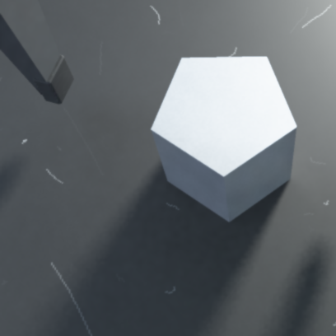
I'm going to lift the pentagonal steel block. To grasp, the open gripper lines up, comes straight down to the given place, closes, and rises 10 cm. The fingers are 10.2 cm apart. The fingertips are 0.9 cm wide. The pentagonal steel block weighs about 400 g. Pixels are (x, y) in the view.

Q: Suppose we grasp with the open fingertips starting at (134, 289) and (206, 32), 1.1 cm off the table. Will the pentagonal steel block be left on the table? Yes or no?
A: No
